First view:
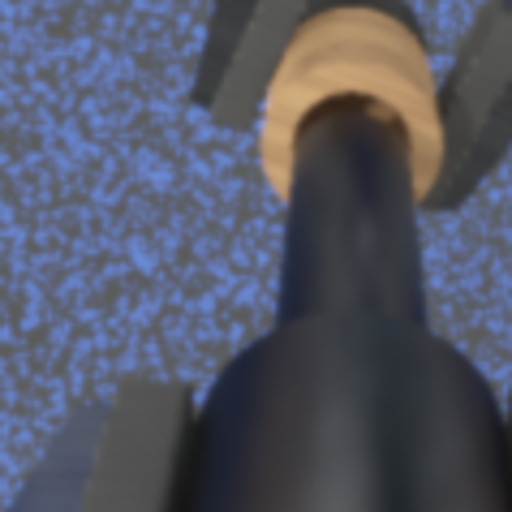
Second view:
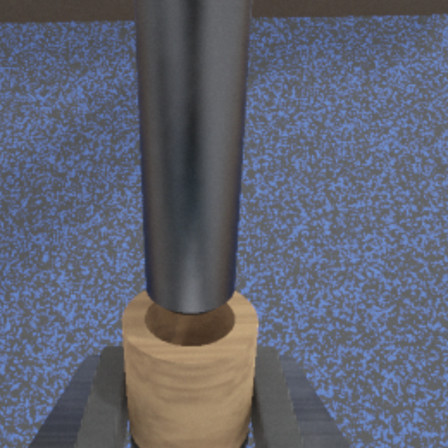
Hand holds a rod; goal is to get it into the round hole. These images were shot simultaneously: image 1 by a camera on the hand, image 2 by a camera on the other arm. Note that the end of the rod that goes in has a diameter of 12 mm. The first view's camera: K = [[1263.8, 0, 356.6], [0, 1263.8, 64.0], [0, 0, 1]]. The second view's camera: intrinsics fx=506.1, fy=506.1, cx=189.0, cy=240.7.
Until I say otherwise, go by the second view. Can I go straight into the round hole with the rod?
Yes. It's lined up and straight, so guide it straight in.

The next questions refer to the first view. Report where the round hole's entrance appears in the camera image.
[351, 147]

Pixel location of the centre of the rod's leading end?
[351, 161]

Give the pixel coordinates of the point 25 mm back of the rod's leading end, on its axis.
[351, 281]

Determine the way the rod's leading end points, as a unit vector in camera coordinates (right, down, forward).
[0.00, -0.33, 0.95]

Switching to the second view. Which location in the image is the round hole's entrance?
[190, 317]

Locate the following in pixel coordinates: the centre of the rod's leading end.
[190, 296]

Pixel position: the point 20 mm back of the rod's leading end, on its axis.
[191, 155]

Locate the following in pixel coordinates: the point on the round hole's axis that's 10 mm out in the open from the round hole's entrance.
[190, 254]

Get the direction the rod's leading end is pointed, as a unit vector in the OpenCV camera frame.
[-0.01, 0.88, 0.47]

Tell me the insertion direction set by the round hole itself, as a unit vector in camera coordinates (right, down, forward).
[-0.01, 0.88, 0.47]

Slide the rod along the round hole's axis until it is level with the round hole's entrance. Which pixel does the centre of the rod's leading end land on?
[190, 316]

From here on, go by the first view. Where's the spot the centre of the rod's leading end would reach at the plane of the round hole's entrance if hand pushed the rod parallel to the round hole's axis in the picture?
[351, 147]
